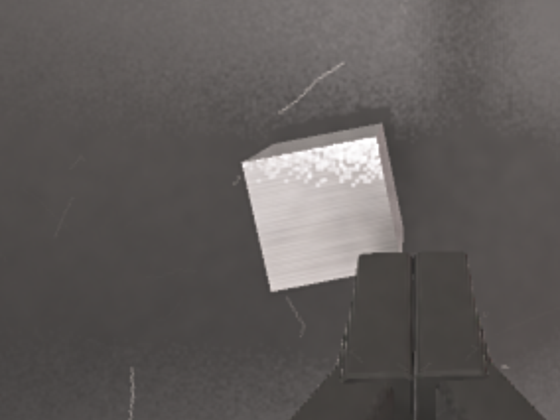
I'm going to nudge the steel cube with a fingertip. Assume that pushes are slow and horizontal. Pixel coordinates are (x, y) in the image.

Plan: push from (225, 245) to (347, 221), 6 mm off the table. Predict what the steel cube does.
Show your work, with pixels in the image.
In the image, it goes mostly right.
The center of mass is at (331, 199). Projected to the push's height, it's at (336, 191).
The push's line passes below the center of mass.
Pushing right, below the center of mass, turns it counterclockwise.
Answer: It slides, and turns counterclockwise by about 25° (seen from above).
